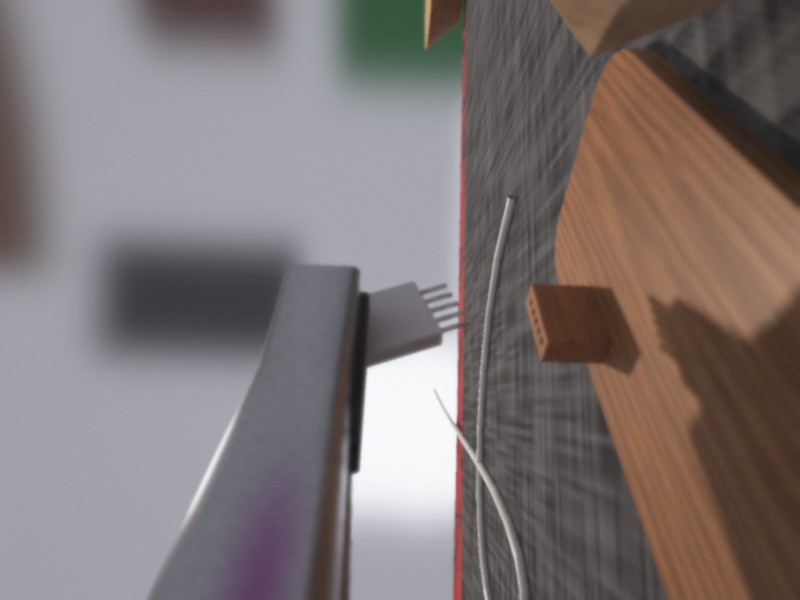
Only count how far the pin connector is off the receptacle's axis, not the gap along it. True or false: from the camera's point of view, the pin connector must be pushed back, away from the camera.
False
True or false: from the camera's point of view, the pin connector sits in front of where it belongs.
False
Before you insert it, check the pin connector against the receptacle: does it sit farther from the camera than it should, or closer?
Farther
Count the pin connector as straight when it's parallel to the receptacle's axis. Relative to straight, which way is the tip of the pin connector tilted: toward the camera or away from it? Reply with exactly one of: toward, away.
away
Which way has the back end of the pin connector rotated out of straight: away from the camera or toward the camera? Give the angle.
Toward the camera, 12°
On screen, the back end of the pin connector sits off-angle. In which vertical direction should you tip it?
Up
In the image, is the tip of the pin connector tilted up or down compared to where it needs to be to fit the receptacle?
up
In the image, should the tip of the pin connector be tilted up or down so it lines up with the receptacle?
down
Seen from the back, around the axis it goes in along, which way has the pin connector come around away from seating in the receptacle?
Clockwise
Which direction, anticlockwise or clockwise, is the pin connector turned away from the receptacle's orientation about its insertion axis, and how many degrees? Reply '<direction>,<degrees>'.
clockwise,4
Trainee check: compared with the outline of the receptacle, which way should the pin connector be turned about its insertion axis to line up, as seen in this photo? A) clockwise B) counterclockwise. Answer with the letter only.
B
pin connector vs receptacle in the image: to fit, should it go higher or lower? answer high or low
low
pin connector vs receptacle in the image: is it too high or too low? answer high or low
high
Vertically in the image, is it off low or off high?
High
